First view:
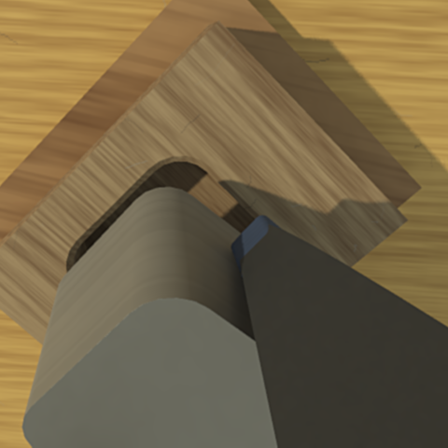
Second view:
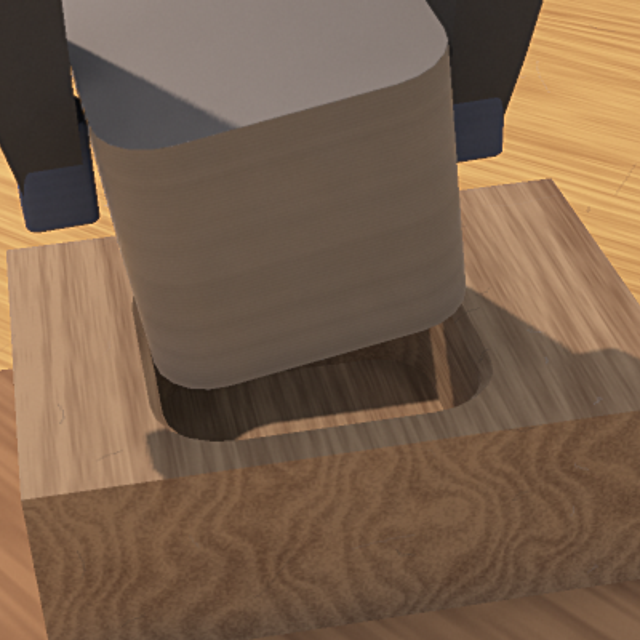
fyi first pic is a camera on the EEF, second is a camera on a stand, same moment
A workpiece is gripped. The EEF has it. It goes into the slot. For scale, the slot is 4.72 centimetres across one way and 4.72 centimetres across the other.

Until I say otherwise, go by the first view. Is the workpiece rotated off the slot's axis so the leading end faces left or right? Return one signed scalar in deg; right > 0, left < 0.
-1
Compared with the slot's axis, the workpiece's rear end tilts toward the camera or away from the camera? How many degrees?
away, 11°
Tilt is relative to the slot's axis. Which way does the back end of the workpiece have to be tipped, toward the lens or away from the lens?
Toward the lens
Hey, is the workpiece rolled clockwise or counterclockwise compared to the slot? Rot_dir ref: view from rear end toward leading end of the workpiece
counterclockwise
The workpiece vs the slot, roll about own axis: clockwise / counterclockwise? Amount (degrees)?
counterclockwise, 4°
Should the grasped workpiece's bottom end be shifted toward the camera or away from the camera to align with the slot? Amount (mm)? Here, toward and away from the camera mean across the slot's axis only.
toward, 1 mm
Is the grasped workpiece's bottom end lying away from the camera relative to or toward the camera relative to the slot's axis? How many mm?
away, 1 mm
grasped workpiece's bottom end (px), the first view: (171, 290)
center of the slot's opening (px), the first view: (179, 268)
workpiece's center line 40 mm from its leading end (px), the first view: (178, 424)
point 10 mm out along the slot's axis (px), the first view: (181, 284)
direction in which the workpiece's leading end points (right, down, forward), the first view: [0.02, -0.45, 0.89]
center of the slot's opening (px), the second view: (304, 332)
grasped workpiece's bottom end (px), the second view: (284, 261)
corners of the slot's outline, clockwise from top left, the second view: (136, 277), (417, 239), (496, 395), (169, 442)
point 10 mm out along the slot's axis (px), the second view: (301, 275)
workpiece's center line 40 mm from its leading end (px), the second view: (242, 24)
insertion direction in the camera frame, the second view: [0.07, 0.80, 0.60]
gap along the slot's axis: 12 mm
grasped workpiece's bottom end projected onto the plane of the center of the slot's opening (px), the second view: (288, 330)
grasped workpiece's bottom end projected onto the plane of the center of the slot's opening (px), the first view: (170, 270)
